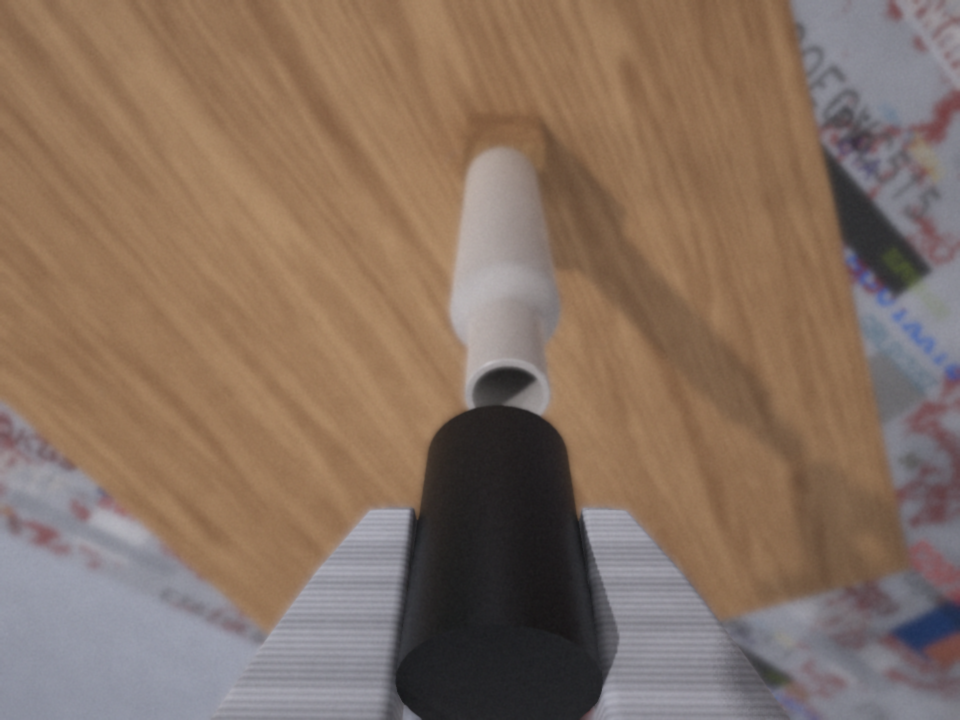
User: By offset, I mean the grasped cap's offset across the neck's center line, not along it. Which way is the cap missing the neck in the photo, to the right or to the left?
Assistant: It's missing it to the left.
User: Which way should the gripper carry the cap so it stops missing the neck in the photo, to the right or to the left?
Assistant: It should carry it to the right.
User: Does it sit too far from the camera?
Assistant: No.
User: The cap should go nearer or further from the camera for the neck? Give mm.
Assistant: Further, 1 mm.
